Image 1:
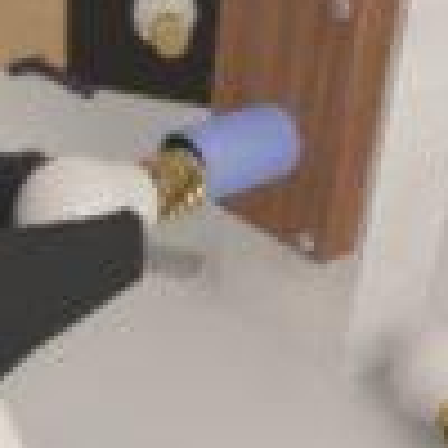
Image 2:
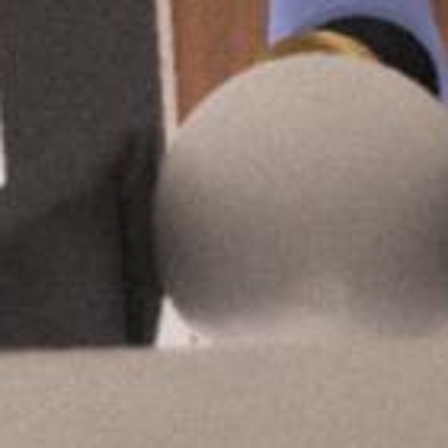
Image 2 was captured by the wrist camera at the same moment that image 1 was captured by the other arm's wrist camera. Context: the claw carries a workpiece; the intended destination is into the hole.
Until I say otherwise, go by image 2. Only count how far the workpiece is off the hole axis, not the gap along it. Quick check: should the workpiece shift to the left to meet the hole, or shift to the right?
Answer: It should shift to the right.
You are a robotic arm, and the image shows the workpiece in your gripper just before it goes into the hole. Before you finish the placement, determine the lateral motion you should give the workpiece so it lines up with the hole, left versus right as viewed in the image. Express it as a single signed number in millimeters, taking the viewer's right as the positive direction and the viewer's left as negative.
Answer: +5 mm
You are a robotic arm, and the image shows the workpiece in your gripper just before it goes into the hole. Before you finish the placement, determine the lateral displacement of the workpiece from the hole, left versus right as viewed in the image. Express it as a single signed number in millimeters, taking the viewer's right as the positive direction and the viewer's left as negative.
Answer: -5 mm
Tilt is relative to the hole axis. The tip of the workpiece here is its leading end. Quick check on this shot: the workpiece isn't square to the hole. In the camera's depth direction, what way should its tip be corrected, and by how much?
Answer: Toward the camera, 2°
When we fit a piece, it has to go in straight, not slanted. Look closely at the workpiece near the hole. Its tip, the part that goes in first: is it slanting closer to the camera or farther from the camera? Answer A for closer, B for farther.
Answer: B
